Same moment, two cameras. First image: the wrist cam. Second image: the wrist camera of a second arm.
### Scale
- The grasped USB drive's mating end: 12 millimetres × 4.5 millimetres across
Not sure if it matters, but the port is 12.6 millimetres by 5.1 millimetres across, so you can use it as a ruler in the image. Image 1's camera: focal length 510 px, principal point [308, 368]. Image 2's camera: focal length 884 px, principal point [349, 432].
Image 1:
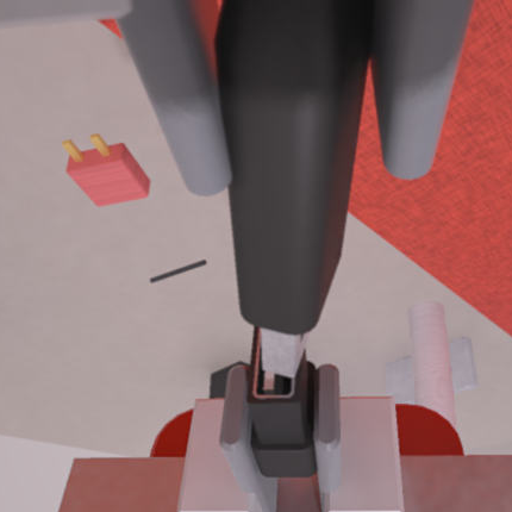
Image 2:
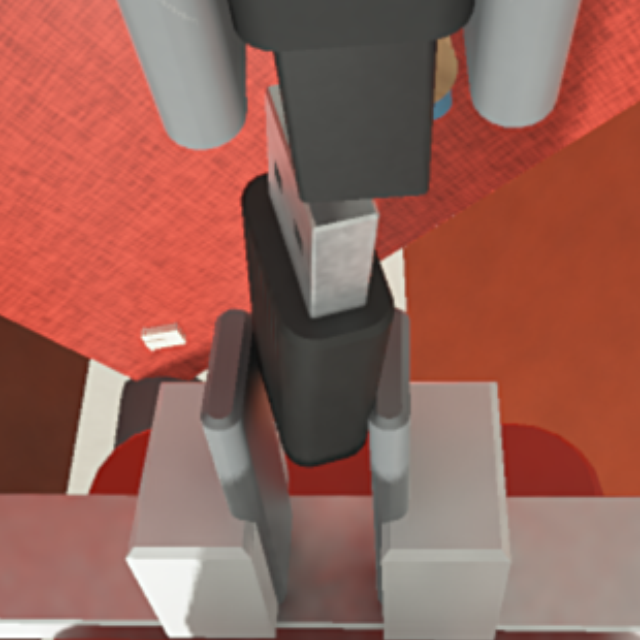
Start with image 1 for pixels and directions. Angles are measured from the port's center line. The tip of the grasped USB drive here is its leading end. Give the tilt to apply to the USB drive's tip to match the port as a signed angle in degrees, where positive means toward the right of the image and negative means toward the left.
+6°
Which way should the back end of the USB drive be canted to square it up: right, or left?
It should be canted left.
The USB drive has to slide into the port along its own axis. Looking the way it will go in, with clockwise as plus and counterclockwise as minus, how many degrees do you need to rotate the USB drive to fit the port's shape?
-15°
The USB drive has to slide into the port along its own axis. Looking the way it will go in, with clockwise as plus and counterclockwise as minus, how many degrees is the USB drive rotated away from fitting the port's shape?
+15°
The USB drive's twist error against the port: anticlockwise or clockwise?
The twist error is clockwise.
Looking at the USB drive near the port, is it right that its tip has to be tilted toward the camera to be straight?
Yes
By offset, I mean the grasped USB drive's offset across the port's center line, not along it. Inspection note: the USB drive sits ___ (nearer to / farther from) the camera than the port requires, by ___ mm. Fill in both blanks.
Nearer to, 0.6 mm
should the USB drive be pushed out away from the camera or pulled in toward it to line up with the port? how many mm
pushed out away from the camera, 0.6 mm
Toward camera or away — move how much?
0.6 mm away from the camera.
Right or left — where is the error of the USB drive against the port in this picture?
Right
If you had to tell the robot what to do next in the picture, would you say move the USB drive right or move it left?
I'd say move it left.
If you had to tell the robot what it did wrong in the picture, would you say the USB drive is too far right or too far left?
I'd say it's too far right.
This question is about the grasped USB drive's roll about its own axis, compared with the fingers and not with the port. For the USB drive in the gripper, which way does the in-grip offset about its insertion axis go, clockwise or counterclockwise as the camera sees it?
clockwise
